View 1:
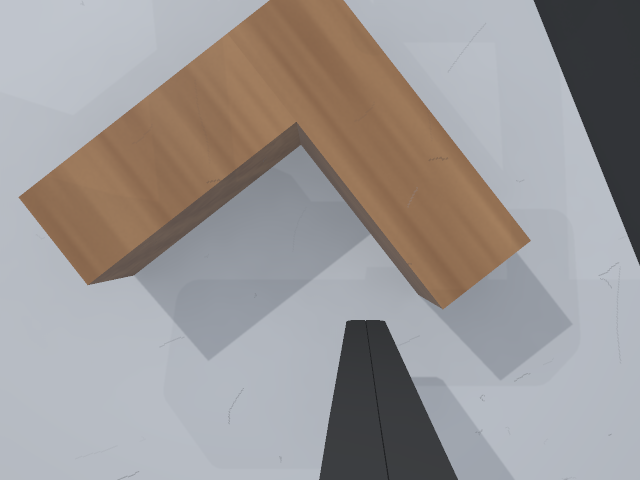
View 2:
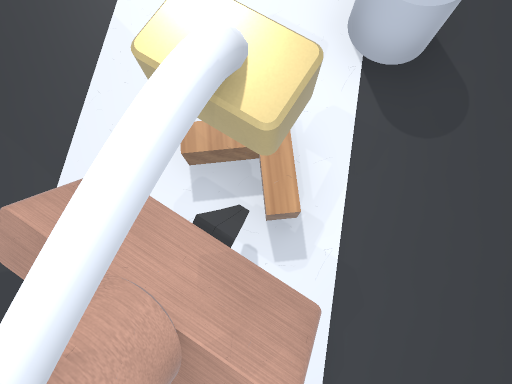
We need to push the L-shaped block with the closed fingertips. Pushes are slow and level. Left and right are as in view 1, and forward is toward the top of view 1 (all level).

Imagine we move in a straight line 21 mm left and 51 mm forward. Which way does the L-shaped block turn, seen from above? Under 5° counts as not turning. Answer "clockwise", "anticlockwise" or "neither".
neither
